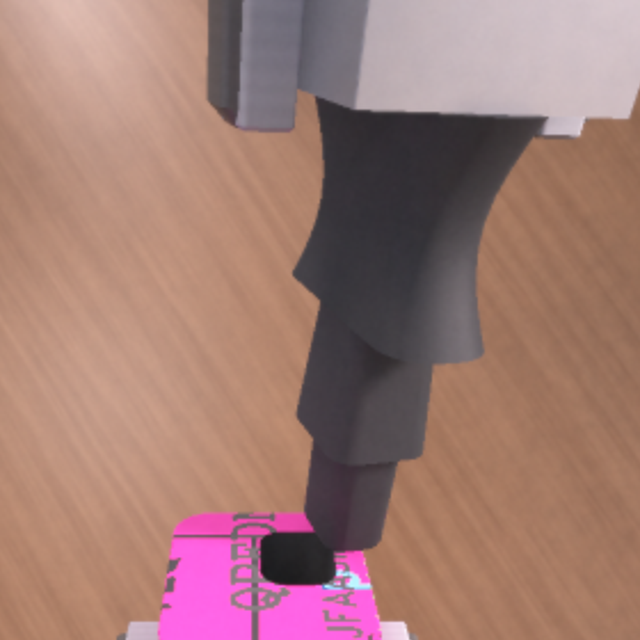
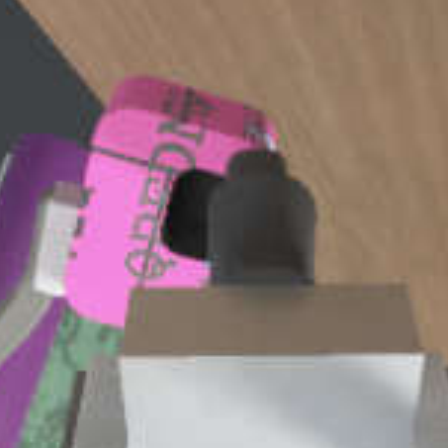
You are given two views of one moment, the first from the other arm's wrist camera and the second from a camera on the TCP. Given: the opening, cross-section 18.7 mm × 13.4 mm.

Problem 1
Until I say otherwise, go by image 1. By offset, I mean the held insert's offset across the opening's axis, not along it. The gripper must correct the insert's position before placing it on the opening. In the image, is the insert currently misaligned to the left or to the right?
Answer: To the right
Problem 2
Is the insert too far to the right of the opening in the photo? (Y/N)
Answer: Y
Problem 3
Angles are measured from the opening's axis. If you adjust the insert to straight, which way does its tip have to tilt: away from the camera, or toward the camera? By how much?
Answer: Toward the camera, 3 degrees
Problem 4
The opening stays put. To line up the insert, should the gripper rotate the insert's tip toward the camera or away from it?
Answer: Rotate the tip 3° toward the camera.
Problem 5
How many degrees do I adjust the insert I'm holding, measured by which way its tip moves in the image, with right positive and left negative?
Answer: 4°
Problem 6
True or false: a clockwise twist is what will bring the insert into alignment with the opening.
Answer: True
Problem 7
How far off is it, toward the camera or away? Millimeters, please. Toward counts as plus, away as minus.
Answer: -10 mm
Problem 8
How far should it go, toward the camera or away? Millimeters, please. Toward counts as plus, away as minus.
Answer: +10 mm
